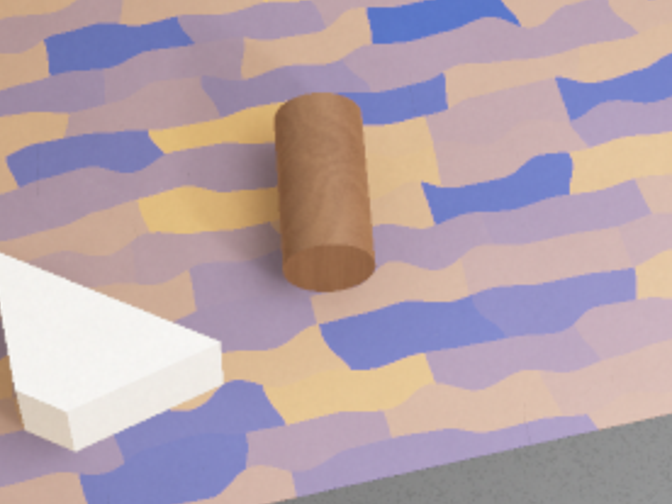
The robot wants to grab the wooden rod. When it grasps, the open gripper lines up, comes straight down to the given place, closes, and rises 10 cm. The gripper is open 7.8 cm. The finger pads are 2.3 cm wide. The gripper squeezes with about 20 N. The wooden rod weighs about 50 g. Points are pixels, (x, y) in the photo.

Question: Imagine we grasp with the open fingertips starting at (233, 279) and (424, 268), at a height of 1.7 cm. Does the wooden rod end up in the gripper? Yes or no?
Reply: Yes
